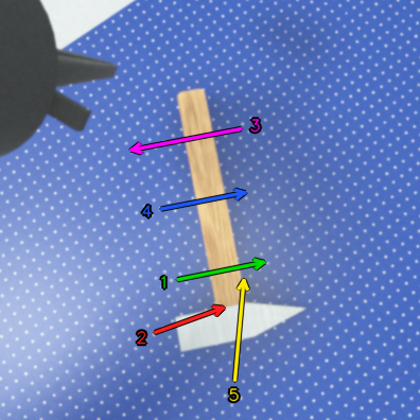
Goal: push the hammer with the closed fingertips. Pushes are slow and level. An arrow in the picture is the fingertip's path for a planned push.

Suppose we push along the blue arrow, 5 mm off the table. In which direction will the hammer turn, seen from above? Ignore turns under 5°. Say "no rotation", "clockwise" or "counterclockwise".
clockwise

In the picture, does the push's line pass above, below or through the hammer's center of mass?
Above it

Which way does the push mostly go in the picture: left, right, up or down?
right

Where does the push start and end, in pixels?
From (161, 208) to (244, 192)
